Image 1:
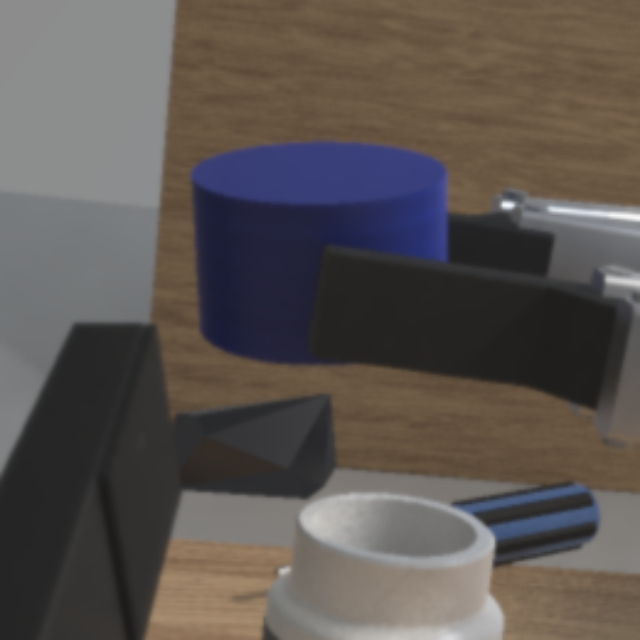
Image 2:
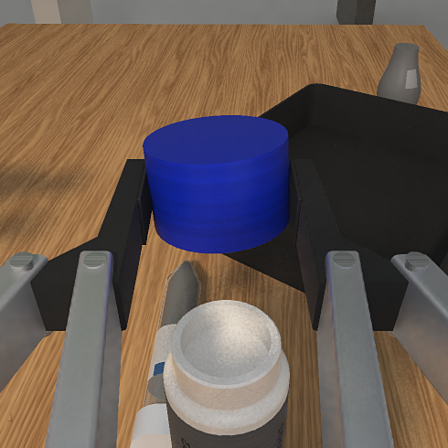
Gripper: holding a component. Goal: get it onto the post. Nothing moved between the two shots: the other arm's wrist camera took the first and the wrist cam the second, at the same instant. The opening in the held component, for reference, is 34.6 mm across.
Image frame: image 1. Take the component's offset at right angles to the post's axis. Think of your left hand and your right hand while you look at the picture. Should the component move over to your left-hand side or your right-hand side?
It should move over to the right-hand side.
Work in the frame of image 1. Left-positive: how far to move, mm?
-15.2 mm
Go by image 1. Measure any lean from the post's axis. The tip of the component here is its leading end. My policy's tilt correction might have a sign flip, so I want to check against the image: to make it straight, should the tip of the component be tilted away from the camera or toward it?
The tip should be tilted toward the camera.
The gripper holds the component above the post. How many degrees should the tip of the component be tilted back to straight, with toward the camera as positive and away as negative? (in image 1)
+4.6°
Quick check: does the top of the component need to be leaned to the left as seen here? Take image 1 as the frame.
No.
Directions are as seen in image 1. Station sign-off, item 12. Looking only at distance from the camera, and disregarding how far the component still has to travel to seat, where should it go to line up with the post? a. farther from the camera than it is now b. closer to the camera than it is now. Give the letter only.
a
